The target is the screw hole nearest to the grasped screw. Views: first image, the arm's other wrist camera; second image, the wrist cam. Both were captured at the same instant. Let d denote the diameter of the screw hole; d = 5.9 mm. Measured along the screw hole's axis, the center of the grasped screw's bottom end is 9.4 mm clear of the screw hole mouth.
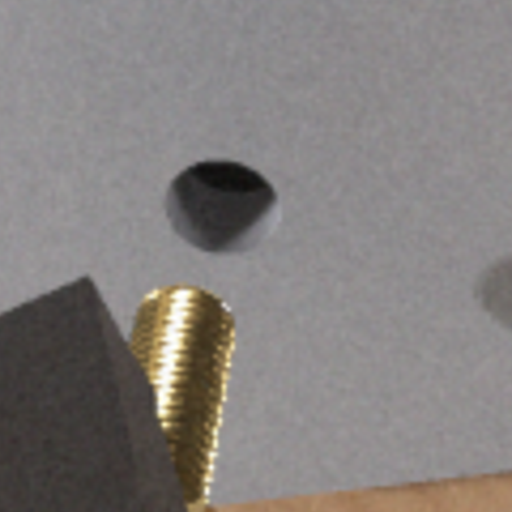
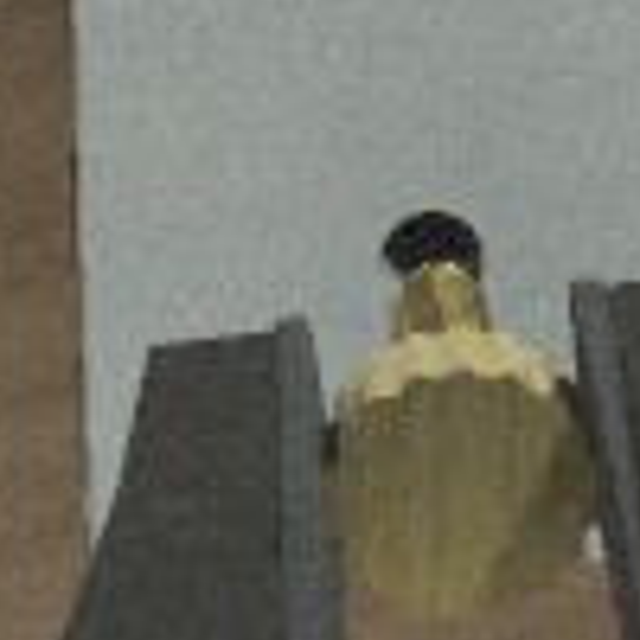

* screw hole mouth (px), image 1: (222,207)
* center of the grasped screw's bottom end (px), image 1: (185,322)
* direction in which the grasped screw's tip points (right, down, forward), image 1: [0.18, -0.59, 0.79]
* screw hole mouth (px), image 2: (432,260)
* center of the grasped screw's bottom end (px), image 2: (438,306)
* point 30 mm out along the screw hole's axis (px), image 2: (461,488)
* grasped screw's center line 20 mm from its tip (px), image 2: (459,466)
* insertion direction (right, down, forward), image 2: [-0.01, -0.27, 0.96]
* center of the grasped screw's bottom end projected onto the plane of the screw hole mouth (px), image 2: (431,247)
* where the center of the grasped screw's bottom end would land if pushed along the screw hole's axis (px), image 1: (208,211)

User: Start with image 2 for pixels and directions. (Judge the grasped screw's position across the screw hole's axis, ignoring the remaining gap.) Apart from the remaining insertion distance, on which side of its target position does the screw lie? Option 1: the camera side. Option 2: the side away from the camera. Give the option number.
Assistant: 1

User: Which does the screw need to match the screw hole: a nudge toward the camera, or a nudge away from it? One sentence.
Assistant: It needs a nudge away from the camera.
